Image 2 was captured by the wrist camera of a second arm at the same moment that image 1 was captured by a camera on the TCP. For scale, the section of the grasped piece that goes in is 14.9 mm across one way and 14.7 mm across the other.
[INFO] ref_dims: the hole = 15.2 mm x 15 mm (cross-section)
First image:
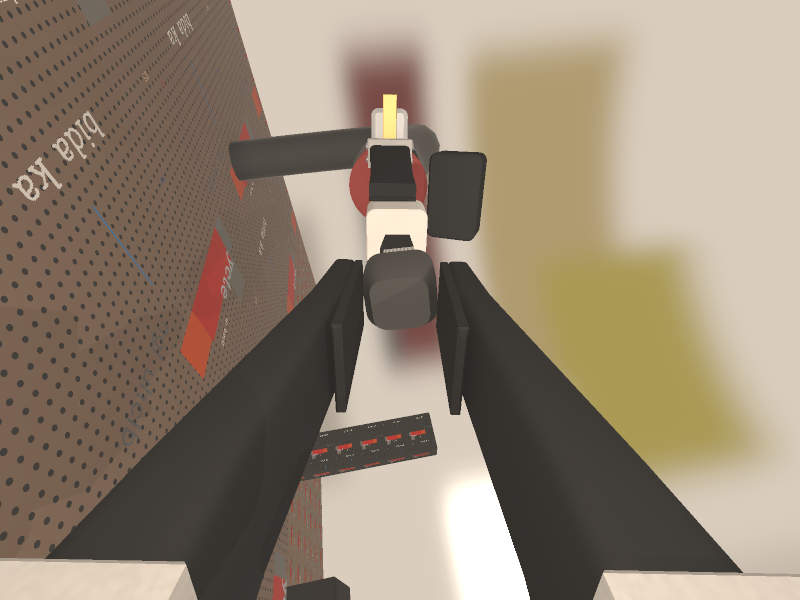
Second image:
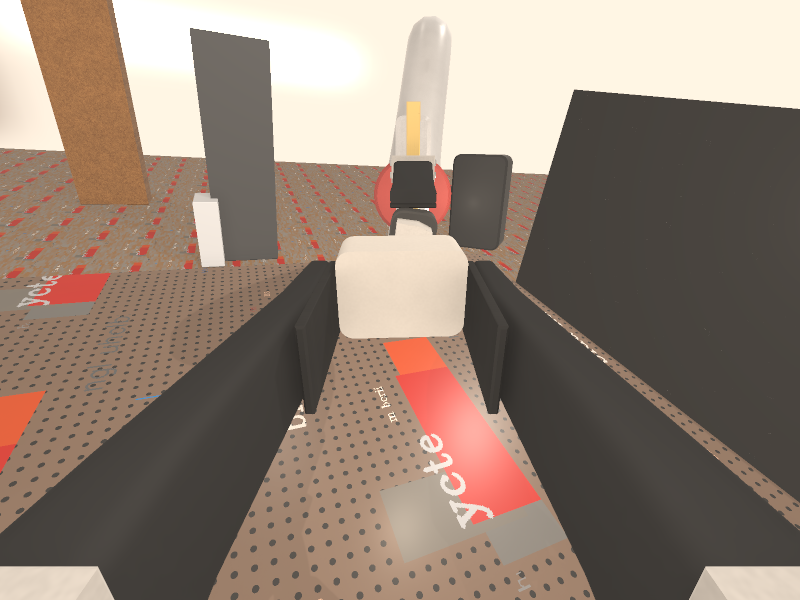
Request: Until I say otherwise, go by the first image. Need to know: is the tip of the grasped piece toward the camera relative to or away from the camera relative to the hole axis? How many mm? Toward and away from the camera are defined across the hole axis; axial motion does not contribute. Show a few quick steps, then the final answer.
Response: The first image: tip at (401, 268), hole at (397, 250)
The second image: tip at (412, 243), hole at (397, 274)
Let g be the gap along the axis, d the offset away from the first image's camera, and s the offset to the right in the first image
s ≈ 0.9 mm
In the first image it looks 6.2 mm out along the axis: 0.37 g + 0.93 d - 0.01 s = 6.2
In the second image it looks 7.2 mm across the axis (right is positive): -0.98 d + 0.2 s = 7.2
Solving: g = 34.8 mm, d = -7.2 mm
Final answer: toward, 7.2 mm

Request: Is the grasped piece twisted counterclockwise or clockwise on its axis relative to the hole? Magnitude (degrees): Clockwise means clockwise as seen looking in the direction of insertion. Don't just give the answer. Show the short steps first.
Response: Across its tip, its midline runs from (380, 270) to (421, 266)
Matched to the hole, that would run from (380, 267) to (421, 268)
So it's rolled about 7° counterclockwise
Final answer: counterclockwise, 7°

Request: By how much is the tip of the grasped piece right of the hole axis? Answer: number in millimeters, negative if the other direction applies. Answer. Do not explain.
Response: 0.9

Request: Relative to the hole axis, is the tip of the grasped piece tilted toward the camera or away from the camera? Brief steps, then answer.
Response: If it were straight, the grasped piece would be seen about 24° from end-on
It's seen about 20° from end-on
Its rear end leans 24 - 20 = 4° toward the camera, so its tip points away from the camera
Final answer: away
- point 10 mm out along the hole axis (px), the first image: (397, 259)
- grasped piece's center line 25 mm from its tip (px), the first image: (400, 297)
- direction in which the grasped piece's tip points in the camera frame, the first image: [0.01, -0.39, 0.92]
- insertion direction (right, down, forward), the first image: [-0.04, -0.46, 0.89]
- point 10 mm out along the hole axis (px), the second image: (396, 264)
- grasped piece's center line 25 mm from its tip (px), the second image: (412, 231)
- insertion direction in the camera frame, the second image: [0.05, 0.39, -0.92]
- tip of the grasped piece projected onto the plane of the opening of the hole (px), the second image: (420, 273)
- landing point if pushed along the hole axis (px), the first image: (397, 235)

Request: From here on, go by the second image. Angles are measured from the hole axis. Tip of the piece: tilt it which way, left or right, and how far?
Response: 4° to the right

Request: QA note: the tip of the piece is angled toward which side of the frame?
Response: Left

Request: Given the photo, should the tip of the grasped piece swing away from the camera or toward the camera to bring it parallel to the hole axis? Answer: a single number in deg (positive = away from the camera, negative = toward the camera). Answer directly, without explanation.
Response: 4

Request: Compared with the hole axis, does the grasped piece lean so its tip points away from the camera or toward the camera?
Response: toward
